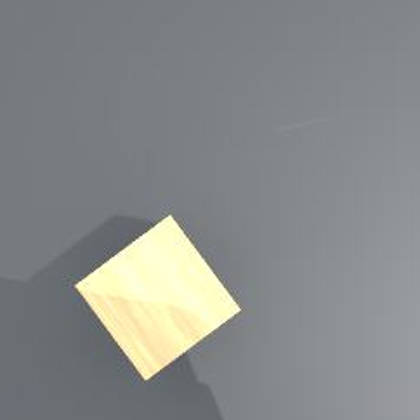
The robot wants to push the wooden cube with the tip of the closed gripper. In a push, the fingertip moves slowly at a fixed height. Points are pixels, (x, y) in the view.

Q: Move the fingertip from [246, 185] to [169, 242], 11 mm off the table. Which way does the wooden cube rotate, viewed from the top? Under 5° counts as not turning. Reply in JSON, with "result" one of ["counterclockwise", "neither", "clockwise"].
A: {"result": "counterclockwise"}
